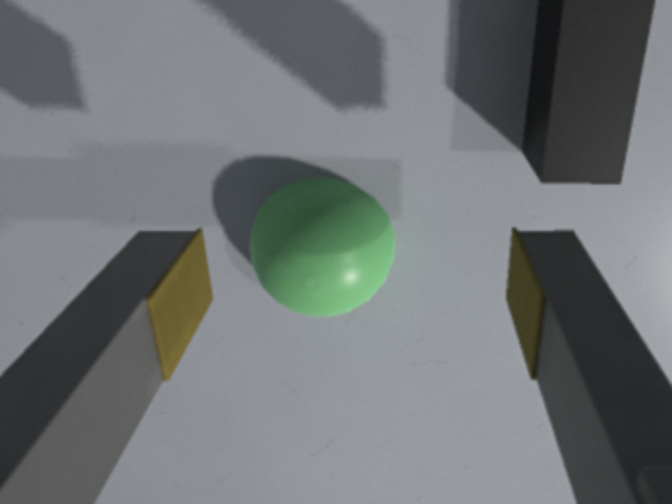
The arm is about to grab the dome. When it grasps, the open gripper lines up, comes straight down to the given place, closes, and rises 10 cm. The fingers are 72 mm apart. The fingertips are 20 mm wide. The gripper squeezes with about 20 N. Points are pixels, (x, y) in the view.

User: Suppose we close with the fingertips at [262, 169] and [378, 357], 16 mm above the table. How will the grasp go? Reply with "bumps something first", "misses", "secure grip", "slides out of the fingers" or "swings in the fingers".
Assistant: slides out of the fingers
